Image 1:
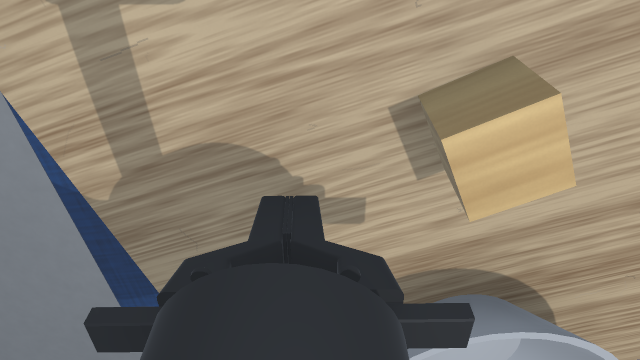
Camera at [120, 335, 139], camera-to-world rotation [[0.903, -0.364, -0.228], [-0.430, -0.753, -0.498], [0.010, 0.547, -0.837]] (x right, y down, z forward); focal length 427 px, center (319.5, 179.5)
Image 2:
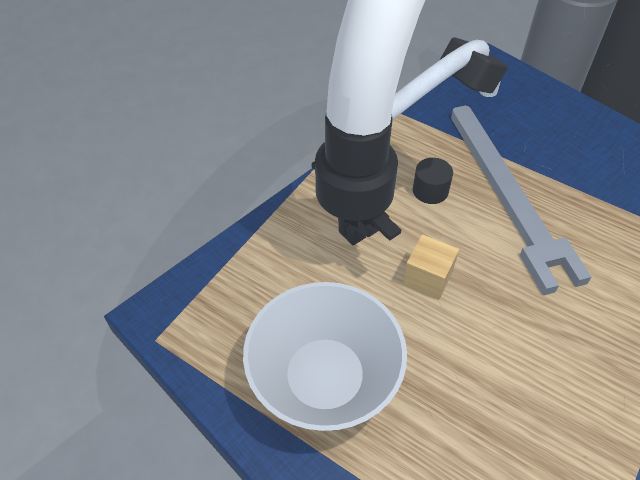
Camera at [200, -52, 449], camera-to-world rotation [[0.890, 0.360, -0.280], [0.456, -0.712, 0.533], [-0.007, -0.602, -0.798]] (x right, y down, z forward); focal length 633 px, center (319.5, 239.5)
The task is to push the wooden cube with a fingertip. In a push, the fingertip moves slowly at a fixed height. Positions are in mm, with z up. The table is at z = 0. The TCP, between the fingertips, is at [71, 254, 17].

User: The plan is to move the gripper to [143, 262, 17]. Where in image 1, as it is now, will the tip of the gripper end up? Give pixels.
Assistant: [485, 114]

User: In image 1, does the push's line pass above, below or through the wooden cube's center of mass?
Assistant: Above it

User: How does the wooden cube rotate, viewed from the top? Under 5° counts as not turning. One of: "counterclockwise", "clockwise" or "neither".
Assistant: clockwise

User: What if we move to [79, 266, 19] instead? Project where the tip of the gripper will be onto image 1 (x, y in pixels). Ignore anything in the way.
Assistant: [295, 185]

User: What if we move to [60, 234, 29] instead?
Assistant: [287, 283]
